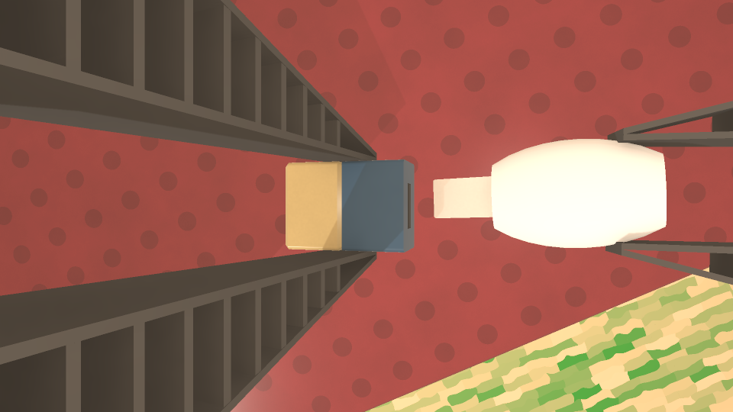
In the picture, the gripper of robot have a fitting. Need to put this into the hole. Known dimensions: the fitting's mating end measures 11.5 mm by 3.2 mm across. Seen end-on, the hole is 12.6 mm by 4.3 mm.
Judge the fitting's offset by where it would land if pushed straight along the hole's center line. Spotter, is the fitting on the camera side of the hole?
No

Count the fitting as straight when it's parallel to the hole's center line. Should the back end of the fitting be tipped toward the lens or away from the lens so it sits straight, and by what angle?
Away from the lens, 10°

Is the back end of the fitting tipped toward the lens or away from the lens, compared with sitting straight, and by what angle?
Toward the lens, 10°

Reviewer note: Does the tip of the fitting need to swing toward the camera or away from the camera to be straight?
The tip needs to swing 10° toward the camera.

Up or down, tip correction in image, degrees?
Up 2°

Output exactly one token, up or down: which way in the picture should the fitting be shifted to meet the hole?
down

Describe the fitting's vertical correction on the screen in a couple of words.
Move it down
